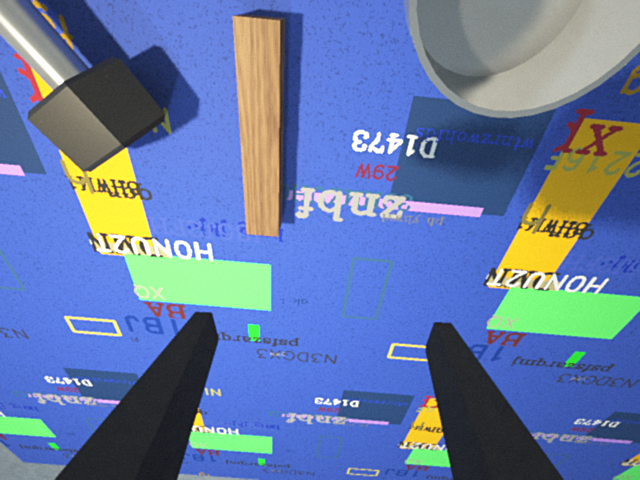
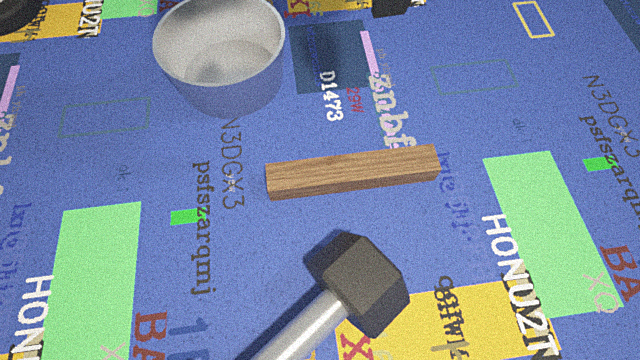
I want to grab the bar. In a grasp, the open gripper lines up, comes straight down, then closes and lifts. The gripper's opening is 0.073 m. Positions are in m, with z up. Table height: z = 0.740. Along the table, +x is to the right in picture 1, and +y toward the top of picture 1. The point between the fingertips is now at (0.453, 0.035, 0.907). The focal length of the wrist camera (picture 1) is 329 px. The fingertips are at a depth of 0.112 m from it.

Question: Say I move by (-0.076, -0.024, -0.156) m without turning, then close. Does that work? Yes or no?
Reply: No

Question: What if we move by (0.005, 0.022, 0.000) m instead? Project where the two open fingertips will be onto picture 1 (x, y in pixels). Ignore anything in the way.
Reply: (219, 277) and (462, 287)

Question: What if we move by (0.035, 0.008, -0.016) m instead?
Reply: (319, 278) and (522, 286)
